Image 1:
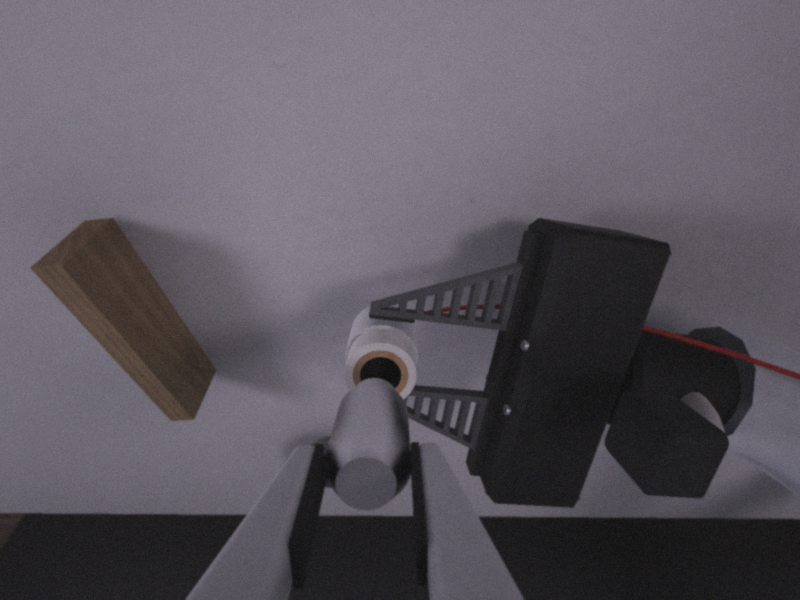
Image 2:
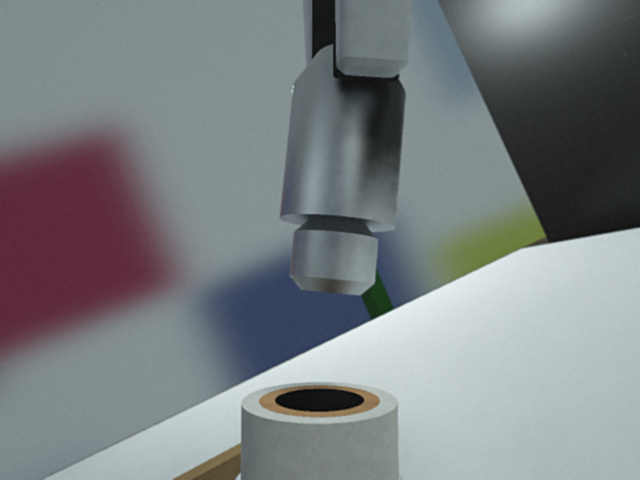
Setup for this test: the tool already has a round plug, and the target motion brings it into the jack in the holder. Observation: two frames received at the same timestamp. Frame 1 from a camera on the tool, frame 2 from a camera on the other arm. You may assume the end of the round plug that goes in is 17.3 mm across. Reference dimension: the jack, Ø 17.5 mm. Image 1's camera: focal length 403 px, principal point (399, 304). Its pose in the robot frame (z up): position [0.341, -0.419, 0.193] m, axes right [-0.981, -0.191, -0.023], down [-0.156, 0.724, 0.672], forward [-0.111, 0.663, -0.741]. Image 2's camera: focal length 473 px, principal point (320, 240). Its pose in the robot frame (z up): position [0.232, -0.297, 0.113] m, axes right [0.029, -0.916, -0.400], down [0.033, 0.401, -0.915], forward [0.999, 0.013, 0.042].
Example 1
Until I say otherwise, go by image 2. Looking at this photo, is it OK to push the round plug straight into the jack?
No. Swing the round plug's rear end 6 degrees to the left, pivoting on its tip. Move the round plug 2.3 mm to the left and 1.9 mm toward the viewer. Then guide it straight in.
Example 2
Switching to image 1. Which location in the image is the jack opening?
(380, 375)
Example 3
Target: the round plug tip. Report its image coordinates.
(374, 396)
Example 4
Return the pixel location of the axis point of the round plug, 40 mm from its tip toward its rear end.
(368, 463)
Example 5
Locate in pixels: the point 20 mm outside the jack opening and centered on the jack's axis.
(379, 401)
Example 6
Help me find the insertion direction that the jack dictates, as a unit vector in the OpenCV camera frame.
[-0.02, -0.32, 0.95]
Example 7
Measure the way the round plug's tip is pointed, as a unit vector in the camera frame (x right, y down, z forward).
[-0.01, -0.23, 0.97]
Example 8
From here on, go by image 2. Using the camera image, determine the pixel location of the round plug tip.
(330, 292)
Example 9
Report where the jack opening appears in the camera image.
(319, 399)
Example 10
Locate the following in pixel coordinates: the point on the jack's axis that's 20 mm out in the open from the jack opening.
(319, 296)
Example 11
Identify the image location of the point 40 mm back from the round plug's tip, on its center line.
(348, 101)
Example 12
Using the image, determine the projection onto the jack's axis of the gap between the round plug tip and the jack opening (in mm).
20.7 mm
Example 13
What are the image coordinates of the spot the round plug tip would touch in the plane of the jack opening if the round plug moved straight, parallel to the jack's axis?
(331, 396)
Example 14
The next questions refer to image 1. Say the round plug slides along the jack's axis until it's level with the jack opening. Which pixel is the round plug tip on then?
(376, 370)
